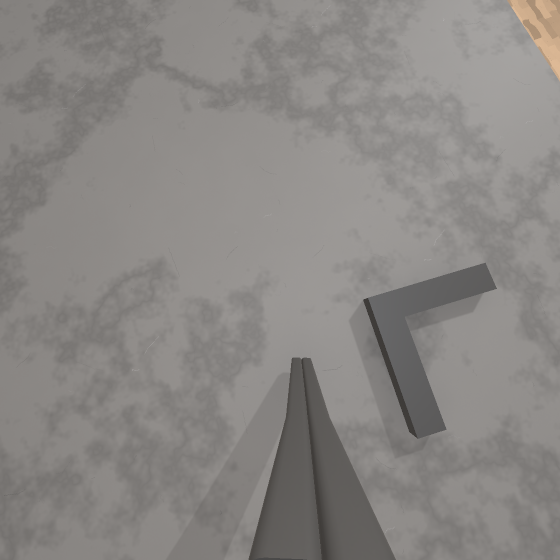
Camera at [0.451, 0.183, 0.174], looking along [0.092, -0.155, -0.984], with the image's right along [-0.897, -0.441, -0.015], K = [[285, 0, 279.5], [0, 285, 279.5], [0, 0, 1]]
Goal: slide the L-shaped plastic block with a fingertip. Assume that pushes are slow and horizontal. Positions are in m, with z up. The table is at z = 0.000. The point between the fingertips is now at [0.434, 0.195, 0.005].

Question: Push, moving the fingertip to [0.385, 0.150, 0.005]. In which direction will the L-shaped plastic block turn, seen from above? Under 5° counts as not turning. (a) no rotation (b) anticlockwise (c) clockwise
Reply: a
